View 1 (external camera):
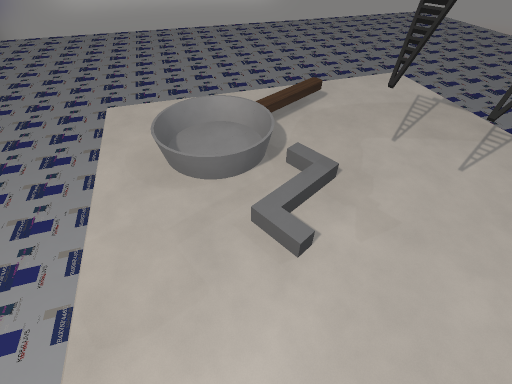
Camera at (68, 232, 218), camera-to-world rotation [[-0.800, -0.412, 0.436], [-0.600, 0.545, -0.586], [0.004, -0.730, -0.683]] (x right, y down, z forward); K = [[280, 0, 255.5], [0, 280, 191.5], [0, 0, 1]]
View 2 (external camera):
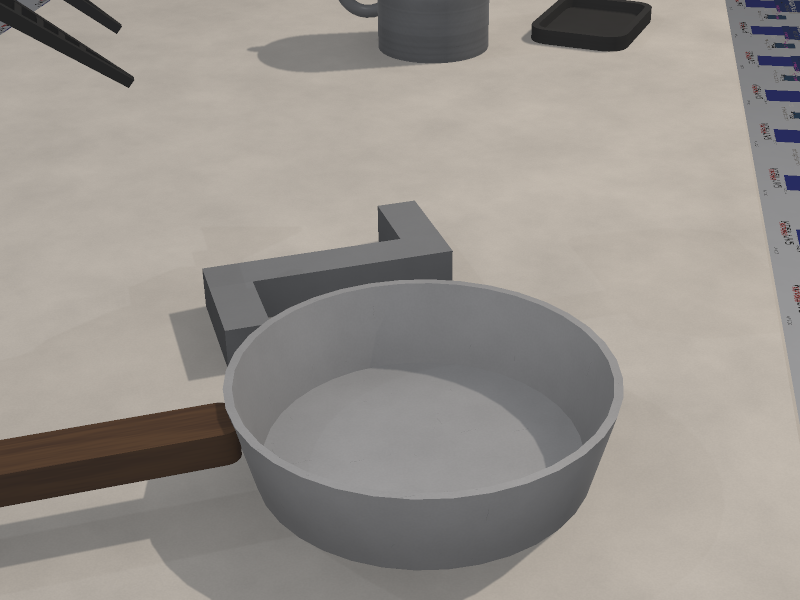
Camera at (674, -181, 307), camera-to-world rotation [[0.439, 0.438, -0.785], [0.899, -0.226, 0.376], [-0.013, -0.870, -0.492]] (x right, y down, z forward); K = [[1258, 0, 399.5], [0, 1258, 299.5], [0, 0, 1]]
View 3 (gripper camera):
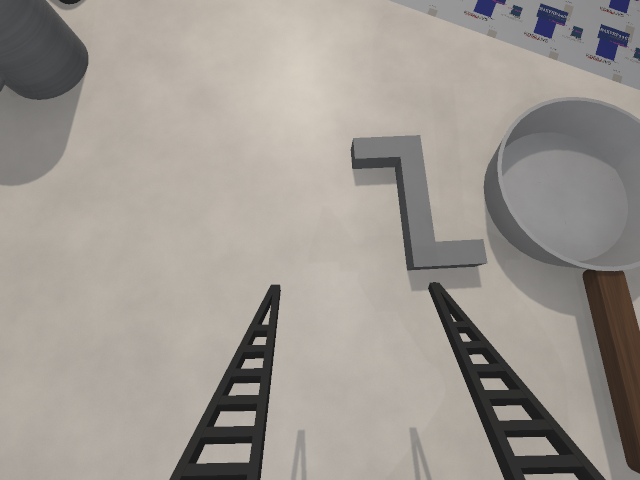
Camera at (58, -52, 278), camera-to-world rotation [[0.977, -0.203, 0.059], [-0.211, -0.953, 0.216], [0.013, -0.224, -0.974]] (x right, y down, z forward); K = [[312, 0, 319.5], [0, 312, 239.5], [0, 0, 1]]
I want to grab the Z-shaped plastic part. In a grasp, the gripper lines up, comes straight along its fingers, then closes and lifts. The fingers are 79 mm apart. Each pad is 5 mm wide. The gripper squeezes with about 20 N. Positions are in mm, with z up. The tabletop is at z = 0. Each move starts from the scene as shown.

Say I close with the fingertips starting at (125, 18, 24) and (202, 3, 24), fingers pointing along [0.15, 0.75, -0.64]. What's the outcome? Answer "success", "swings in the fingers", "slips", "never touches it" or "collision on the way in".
never touches it

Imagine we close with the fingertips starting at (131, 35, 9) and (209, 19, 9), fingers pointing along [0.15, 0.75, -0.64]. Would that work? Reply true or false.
true

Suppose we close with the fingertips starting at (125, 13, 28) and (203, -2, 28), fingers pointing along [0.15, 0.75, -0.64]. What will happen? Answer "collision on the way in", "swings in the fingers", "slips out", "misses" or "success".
misses

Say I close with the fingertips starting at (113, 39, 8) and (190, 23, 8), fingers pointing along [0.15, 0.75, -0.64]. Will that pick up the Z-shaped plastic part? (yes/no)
yes

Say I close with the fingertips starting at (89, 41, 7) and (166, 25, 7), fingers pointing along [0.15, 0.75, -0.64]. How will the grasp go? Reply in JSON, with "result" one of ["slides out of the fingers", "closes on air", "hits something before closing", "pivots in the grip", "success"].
{"result": "hits something before closing"}

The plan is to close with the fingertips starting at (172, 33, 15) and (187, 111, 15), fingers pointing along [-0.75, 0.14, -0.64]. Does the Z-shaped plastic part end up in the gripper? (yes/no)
no

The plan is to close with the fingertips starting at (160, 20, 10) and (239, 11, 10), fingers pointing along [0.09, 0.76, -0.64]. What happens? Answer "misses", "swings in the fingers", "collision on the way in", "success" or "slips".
collision on the way in
